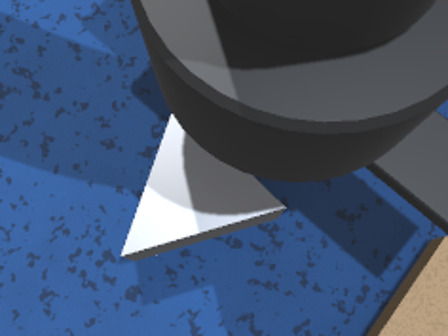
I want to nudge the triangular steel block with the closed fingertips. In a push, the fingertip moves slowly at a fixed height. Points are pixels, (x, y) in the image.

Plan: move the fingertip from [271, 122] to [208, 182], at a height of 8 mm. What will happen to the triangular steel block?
It slides along with almost no turn.
